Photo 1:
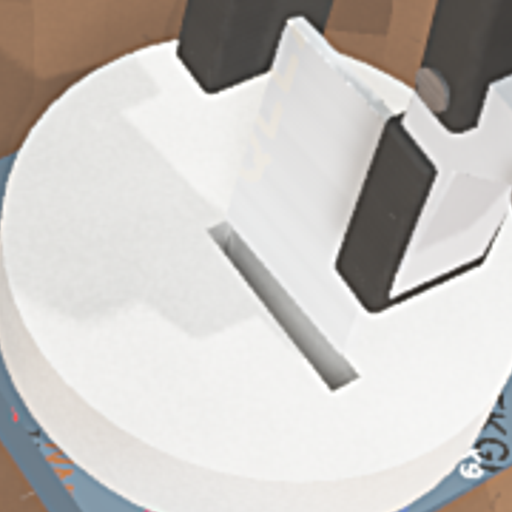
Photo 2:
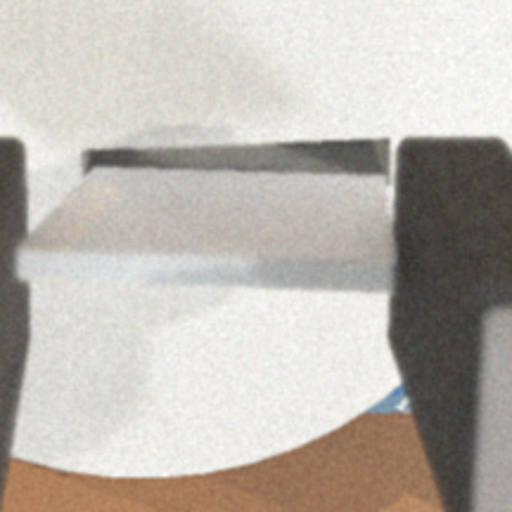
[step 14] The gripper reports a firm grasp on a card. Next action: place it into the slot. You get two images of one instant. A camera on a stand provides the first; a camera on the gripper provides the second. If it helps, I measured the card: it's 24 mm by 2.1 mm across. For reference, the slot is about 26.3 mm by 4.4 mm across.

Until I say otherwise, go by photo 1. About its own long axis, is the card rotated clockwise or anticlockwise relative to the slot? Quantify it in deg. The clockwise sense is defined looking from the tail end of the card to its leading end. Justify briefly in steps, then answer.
Across its leading end, its midline runs from [231, 216] to [347, 353]
Matched to the slot, that would run from [228, 217] to [350, 352]
So it's rolled about 2° clockwise
So: Clockwise, 2°
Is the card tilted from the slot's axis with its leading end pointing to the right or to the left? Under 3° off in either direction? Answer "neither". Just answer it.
neither
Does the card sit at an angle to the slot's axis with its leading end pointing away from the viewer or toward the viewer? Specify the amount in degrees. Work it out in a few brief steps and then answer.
If it were straight, the card would be seen about 35° from end-on
It's seen about 47° from end-on
Its tail end leans 47 - 35 = 12° away from the viewer, so its leading end points toward the viewer
So: Toward, 12°
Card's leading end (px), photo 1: [288, 283]
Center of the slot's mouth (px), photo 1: [281, 302]
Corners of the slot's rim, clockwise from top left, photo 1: [205, 229], [234, 215], [361, 377], [331, 393]
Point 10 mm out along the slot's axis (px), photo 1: [297, 256]
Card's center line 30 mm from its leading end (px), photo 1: [353, 96]
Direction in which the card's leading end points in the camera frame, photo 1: [-0.17, 0.74, 0.65]
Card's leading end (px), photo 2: [238, 183]
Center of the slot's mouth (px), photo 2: [236, 167]
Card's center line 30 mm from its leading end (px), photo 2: [205, 264]
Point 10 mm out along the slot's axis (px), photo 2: [242, 207]
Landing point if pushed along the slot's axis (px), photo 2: [236, 167]
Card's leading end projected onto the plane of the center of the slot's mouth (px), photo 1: [281, 302]
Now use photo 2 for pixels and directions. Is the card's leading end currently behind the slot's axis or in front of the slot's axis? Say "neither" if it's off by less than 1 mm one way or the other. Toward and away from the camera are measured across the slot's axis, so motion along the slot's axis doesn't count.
neither
